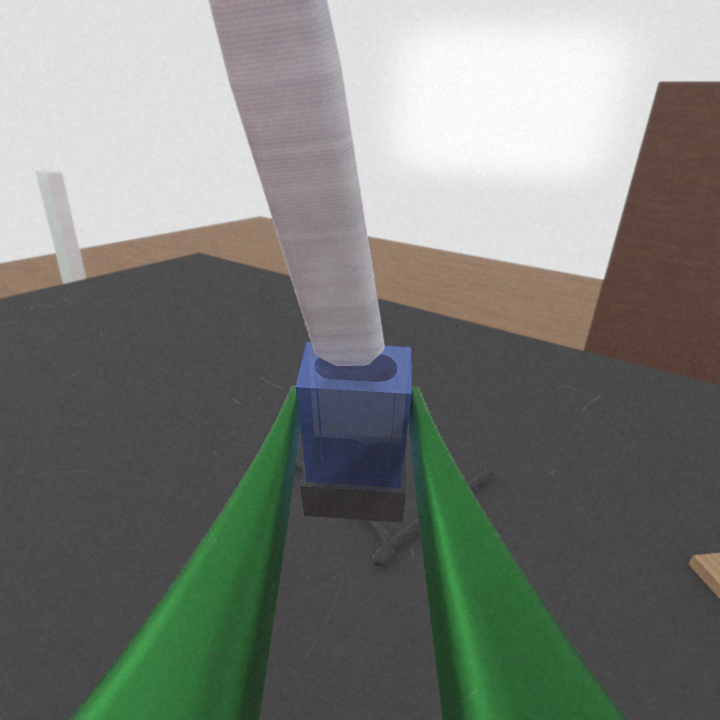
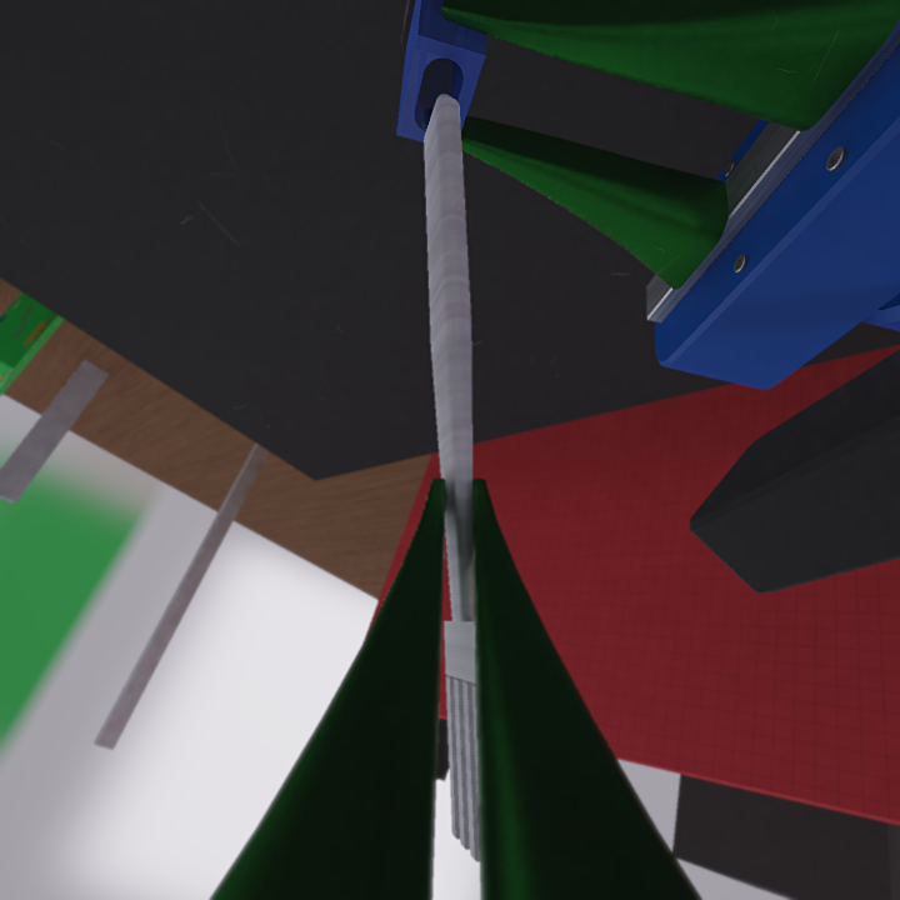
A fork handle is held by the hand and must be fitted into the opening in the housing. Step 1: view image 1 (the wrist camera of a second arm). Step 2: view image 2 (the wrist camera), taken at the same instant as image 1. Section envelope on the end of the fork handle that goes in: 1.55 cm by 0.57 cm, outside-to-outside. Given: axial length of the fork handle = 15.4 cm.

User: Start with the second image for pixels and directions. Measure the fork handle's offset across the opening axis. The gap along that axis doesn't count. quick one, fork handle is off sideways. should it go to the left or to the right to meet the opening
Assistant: to the left
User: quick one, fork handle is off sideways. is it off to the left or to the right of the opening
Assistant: to the right
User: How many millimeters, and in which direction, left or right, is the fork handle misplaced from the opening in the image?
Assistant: 1 mm, right
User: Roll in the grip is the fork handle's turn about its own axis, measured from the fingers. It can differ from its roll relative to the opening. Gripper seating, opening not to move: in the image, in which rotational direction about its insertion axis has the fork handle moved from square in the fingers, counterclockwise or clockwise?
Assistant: Clockwise
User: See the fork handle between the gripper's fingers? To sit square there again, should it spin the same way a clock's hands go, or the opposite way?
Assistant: It should spin the opposite way to a clock's hands, by 17°.
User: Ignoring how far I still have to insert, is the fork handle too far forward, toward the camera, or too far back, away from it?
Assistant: It's too far back.
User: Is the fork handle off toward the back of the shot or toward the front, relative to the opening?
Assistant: Toward the back
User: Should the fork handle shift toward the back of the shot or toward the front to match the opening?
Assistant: Toward the front
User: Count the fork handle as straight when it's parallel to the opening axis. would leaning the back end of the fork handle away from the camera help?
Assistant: no
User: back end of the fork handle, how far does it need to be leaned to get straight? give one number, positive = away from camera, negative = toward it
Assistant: -9°
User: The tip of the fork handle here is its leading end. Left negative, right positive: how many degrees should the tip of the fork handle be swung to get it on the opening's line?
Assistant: 6°
